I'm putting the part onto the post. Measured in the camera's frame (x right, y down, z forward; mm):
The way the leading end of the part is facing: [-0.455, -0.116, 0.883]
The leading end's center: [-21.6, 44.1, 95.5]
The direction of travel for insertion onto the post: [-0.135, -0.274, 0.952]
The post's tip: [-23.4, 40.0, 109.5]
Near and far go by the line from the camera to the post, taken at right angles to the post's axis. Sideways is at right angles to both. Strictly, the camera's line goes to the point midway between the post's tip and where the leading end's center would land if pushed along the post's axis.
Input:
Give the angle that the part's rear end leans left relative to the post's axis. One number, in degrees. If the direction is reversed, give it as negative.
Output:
-18
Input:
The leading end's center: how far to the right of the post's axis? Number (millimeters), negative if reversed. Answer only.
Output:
0
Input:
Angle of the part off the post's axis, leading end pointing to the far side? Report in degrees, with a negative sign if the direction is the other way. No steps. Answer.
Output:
11
